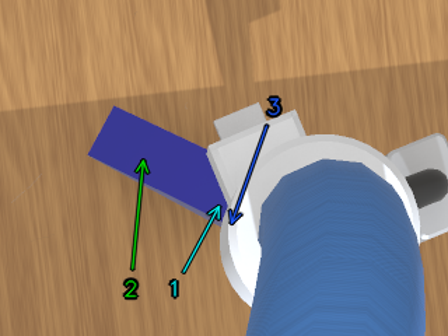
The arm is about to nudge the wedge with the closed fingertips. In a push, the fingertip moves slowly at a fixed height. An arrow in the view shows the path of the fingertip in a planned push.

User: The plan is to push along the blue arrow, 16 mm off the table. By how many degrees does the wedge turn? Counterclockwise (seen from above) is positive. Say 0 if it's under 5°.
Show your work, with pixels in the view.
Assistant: The push goes from [266, 125] to [231, 223].
In the view, it goes mostly down.
The center of mass is at [187, 174].
The push's line passes right of the center of mass.
Pushing down, right of the center of mass, turns it clockwise.
Answer: -35
